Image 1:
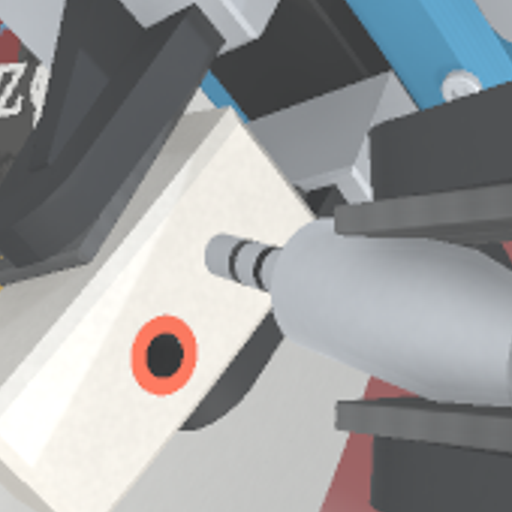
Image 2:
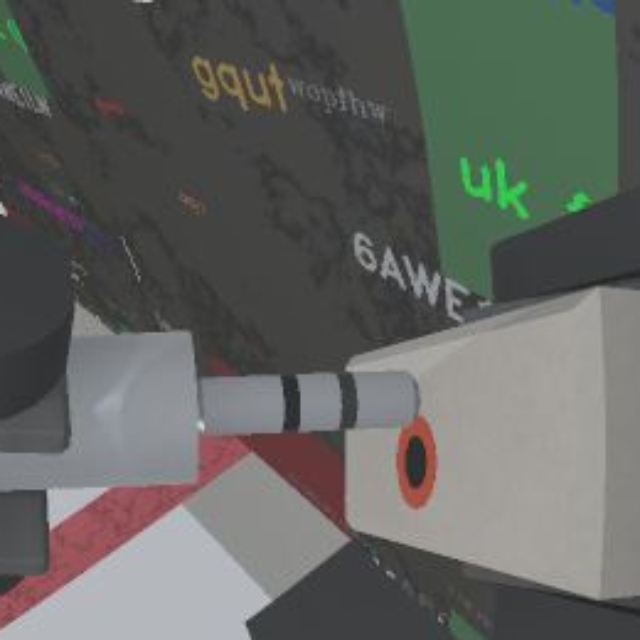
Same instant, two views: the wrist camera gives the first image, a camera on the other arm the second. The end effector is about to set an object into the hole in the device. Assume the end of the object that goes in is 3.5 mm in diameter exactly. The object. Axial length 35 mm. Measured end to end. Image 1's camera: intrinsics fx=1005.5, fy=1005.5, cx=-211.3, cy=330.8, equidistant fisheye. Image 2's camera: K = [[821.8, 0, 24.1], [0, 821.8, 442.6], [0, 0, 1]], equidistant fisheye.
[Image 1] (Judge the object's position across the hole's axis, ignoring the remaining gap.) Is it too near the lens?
No
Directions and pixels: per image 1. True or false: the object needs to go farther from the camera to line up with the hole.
False
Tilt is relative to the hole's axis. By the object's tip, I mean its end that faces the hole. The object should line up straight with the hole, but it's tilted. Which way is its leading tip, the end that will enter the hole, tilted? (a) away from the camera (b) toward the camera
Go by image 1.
a
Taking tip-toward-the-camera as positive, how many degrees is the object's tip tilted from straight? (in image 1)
-2 degrees
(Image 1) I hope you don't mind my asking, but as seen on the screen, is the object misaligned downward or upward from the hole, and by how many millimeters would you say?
Upward, 9 mm
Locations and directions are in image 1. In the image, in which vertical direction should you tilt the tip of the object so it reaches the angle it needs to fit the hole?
Down
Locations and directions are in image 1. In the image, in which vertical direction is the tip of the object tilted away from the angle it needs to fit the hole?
Up
